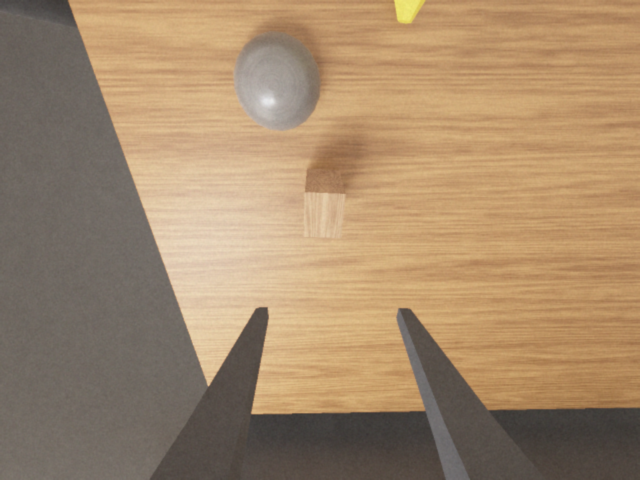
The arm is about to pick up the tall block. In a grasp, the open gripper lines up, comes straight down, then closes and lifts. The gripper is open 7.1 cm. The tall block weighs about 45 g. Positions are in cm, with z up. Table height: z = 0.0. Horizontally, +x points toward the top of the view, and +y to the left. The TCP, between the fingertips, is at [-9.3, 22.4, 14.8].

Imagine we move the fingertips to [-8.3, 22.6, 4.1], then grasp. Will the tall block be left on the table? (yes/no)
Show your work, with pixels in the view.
Open fingertips: [283, 212] and [364, 214]
Their height above the table: 4.1 cm
Way in: clear.
The fingers overlap it by 2.3 cm from their tips.
Width at the pads: 3.0 cm
Once gripped, the pads press on it head-on.
Weight: about 45 g
Center of mass: [322, 200], 0.8 cm horizontally from the middle of where it's gripped
The pads can hold that.
Answer: no
